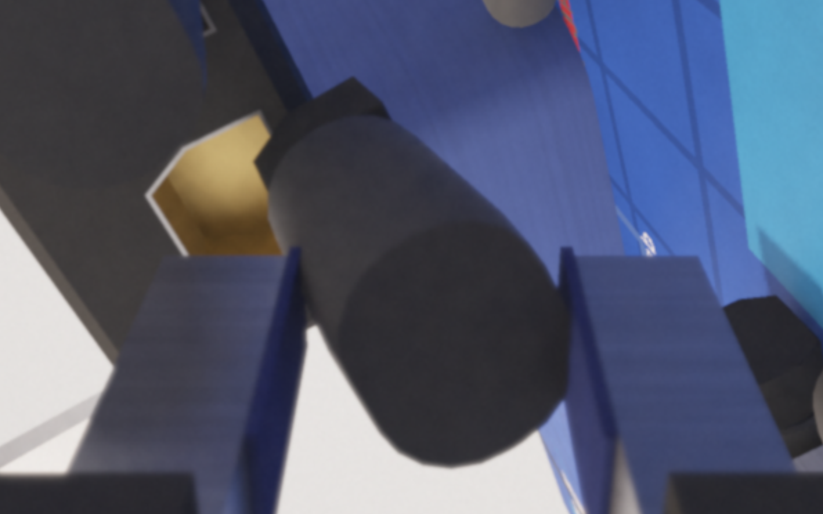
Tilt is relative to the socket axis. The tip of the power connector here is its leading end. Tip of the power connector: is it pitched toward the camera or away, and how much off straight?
Away, 4.7°
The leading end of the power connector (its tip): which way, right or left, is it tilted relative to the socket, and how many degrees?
Left, 4.8°
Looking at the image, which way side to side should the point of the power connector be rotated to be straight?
Right
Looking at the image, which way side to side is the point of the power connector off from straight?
Left
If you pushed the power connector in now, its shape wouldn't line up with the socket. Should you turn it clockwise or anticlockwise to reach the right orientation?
Turn it clockwise.
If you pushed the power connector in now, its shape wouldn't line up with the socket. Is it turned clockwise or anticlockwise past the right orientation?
It's turned anticlockwise past it.
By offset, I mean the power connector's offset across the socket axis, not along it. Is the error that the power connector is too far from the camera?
No
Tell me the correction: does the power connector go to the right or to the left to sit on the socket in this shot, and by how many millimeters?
To the left, 12.0 millimeters
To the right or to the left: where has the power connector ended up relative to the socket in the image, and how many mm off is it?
To the right, 12.0 mm
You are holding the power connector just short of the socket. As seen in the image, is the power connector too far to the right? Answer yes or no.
Yes
